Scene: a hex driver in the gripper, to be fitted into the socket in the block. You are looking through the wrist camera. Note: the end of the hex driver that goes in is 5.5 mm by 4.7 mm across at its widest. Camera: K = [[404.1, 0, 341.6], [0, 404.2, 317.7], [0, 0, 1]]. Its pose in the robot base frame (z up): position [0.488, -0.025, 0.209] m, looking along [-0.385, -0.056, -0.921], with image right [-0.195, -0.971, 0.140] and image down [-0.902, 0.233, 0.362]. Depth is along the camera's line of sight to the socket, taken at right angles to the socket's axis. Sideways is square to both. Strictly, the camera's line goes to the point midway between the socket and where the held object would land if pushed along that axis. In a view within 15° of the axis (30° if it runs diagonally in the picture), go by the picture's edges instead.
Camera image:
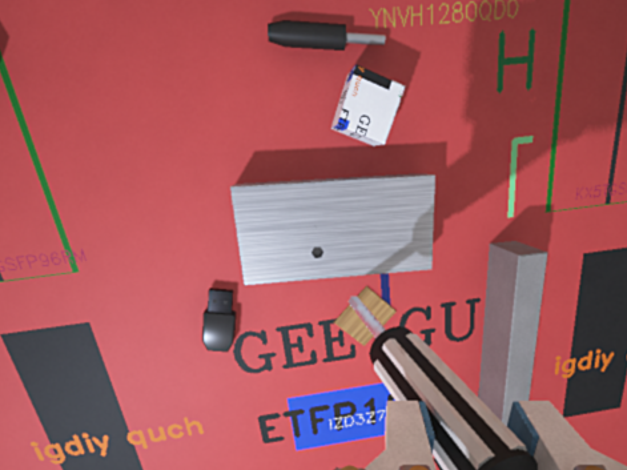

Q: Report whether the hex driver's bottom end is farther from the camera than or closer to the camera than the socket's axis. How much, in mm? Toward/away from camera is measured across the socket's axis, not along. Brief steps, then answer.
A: Tip at (353, 300), socket at (317, 252)
Gap along the axis ≈ 8.1 mm
Pushed straight in, it lands at (350, 295)
Its miss has a component of 52.7 px farther from the camera
Scale that way ≈ 2.0 px/mm
Offset = 52.7 / 2.0 = 26.4 mm
Answer: 26.4 mm farther
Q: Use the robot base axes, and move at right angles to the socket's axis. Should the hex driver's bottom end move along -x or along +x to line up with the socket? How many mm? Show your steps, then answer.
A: Move right ≈ -5.7 mm, along [0.22, -0.98, 0.00]
Move farther from the camera ≈ -26.3 mm, along [-0.98, -0.22, 0.00]
x: -5.7 × 0.22 + -26.3 × -0.98 = 24.5 mm
Answer: 24.5 mm +x
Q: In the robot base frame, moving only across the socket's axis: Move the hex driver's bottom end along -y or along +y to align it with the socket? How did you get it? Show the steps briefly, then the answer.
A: Move right ≈ -5.7 mm, along [0.22, -0.98, 0.00]
Move farther from the camera ≈ -26.3 mm, along [-0.98, -0.22, 0.00]
y: -5.7 × -0.98 + -26.3 × -0.22 = 11.4 mm
Answer: +y
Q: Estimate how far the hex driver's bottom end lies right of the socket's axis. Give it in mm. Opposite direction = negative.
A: 5.7
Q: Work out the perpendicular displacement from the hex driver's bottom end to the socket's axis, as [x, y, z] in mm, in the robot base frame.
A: [24.4, 11.3, 0.0]
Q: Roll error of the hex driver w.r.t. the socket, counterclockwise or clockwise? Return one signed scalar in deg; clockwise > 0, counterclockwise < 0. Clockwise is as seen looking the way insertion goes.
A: 2
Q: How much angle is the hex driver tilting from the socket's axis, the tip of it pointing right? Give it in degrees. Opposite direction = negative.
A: -7
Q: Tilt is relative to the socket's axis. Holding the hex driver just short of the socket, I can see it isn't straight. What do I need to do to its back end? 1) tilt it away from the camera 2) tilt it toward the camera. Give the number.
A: 2
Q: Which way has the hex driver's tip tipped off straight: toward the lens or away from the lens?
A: Toward the lens, by 10°.
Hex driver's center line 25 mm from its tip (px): (373, 324)
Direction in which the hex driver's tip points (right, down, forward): [-0.32, -0.45, 0.84]
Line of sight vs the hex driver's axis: 32°
